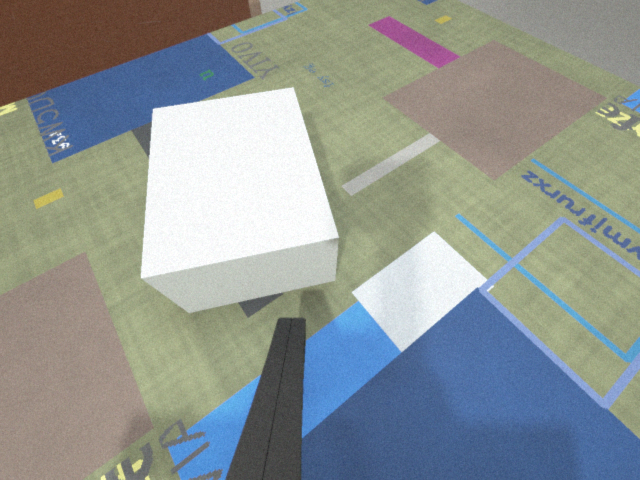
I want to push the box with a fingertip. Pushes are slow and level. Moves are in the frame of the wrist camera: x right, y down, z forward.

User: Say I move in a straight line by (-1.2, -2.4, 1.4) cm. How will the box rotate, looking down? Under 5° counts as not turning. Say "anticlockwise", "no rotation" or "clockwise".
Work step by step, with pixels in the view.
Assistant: The push goes from (292, 325) to (262, 245).
In the view, it goes mostly up.
The center of mass is at (243, 194). Projected to the push's height, it's at (240, 184).
The push's line passes through the center of mass.
Pushing up, through the center of mass, slides it with almost no turn.
Answer: no rotation

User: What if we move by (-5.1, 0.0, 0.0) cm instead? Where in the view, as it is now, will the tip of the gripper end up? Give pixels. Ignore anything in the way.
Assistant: (125, 325)

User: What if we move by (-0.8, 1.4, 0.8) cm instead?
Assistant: (269, 359)

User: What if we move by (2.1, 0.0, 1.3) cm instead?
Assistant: (355, 314)
